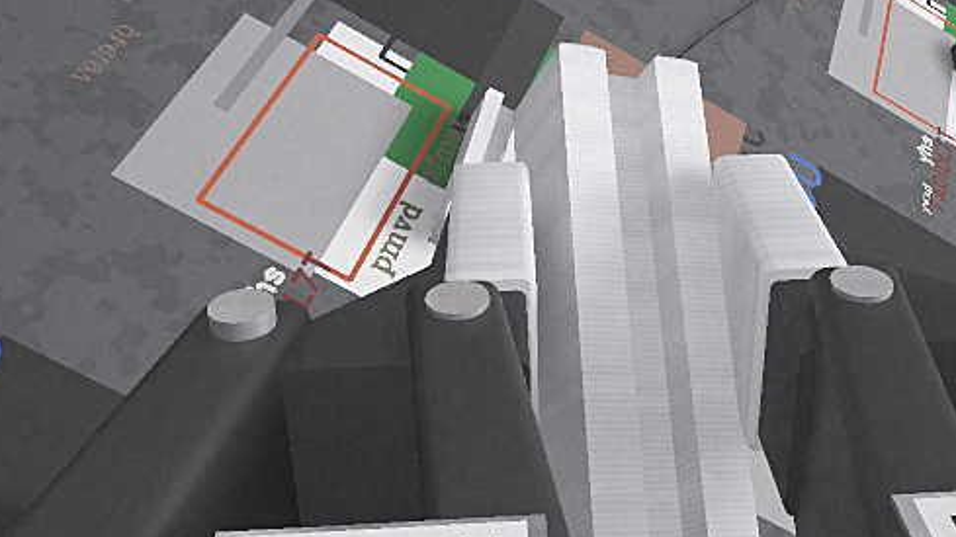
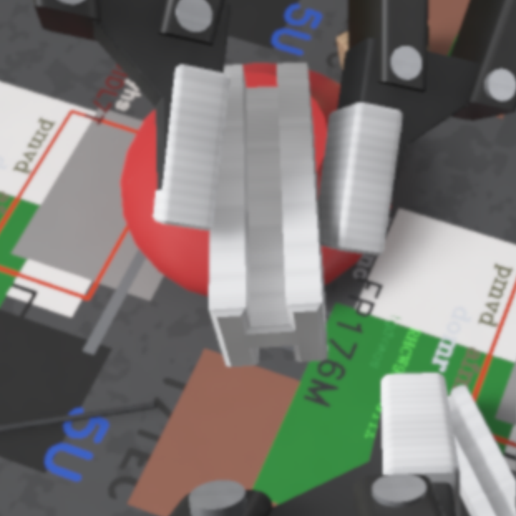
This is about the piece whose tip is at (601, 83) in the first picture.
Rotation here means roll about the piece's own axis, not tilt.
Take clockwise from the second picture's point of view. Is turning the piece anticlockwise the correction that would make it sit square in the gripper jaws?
No

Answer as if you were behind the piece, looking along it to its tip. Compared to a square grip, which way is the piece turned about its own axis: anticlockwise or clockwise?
Clockwise

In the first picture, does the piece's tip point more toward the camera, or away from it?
Away

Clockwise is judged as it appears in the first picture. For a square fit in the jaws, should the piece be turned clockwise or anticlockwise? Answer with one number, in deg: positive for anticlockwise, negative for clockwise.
+18
